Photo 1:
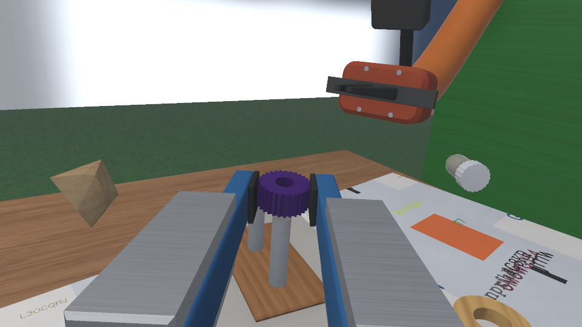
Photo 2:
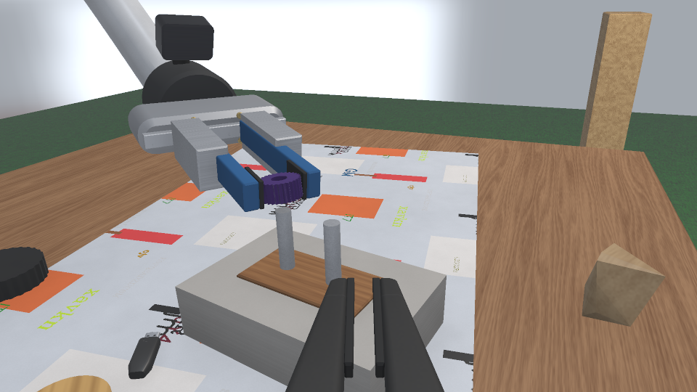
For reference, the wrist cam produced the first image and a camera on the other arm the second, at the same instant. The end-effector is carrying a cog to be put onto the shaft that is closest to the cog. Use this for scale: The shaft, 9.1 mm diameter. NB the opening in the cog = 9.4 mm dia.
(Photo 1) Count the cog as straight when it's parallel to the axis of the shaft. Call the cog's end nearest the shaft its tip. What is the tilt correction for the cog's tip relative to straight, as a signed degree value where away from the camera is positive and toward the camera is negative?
-5°
